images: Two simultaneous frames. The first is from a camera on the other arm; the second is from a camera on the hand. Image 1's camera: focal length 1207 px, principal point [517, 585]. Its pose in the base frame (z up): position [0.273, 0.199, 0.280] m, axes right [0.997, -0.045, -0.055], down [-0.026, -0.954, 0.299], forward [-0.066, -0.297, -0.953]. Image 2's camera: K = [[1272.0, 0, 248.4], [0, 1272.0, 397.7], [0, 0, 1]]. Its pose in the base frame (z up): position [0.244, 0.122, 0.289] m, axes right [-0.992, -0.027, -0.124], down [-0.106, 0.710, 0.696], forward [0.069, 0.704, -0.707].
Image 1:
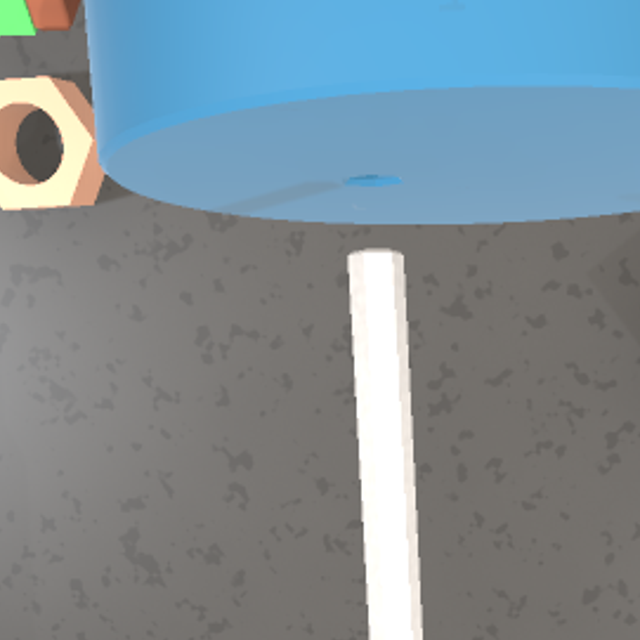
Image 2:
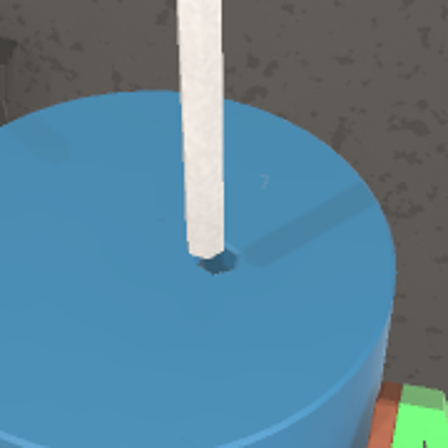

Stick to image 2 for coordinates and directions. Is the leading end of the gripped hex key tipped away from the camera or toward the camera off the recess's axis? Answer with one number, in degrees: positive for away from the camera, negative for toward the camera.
0.0
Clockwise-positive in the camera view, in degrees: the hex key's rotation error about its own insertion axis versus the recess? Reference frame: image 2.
-20.1°
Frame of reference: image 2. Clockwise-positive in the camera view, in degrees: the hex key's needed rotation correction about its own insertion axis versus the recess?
20.1°
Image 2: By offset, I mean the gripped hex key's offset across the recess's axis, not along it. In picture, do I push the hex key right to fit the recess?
Yes
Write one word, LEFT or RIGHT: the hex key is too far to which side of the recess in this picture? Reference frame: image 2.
LEFT
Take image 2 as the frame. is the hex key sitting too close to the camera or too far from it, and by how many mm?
too close to the camera, 4 mm
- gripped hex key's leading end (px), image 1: [375, 251]
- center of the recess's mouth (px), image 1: [372, 181]
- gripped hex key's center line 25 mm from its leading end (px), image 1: [394, 607]
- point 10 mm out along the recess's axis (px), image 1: [380, 323]
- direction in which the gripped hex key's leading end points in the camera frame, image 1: [-0.04, -0.99, -0.16]
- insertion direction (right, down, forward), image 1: [-0.04, -0.99, -0.16]
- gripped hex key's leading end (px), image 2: [205, 246]
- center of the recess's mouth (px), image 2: [217, 257]
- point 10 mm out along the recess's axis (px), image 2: [216, 183]
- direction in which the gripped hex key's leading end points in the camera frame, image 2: [-0.01, 0.60, 0.80]
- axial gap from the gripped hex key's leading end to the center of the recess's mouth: 5 mm
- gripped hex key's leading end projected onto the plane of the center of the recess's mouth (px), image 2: [206, 284]
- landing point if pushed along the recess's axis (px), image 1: [371, 171]
